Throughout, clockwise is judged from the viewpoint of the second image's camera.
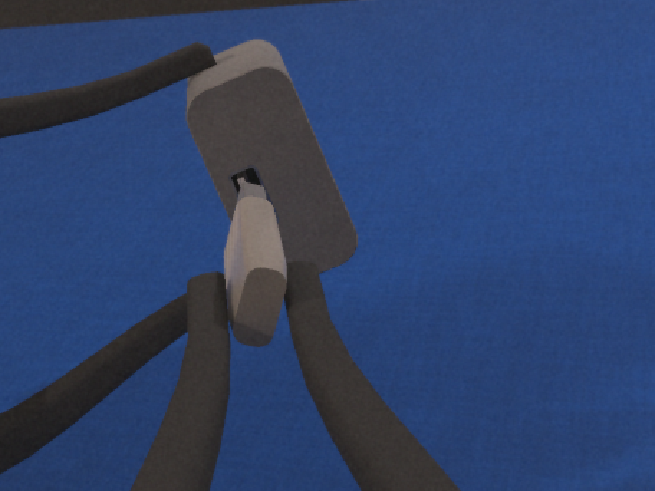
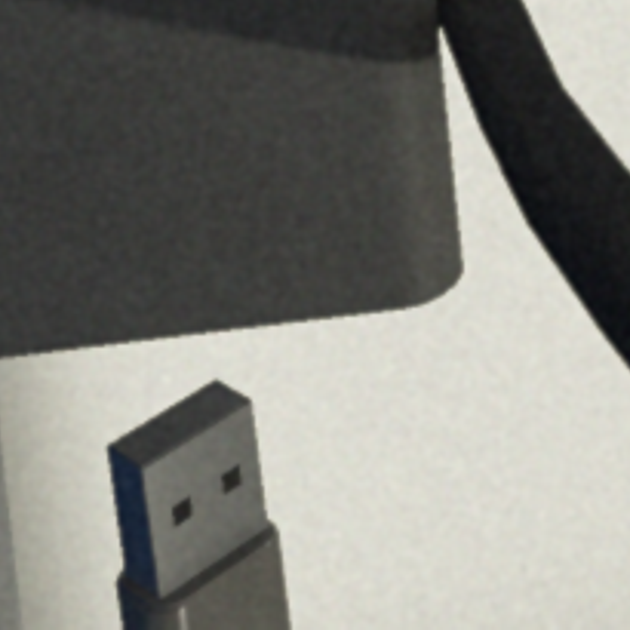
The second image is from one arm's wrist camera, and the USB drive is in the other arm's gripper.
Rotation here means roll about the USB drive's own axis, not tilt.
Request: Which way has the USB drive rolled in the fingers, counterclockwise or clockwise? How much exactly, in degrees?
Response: counterclockwise, 22°
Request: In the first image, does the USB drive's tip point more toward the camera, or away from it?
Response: away
